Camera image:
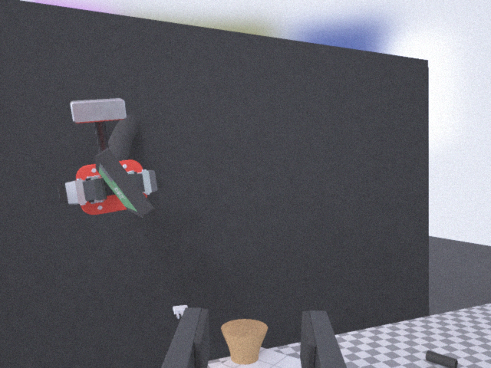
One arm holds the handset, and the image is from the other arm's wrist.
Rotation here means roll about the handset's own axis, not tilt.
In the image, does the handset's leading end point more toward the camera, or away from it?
Toward

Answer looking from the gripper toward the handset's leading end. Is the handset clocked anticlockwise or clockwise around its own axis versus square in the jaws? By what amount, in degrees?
Clockwise, 27.4°

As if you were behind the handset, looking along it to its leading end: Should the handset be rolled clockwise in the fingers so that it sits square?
No

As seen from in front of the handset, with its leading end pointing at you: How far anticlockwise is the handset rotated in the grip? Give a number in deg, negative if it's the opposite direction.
27.4

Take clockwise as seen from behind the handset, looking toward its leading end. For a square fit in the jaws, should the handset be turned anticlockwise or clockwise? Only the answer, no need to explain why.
Anticlockwise
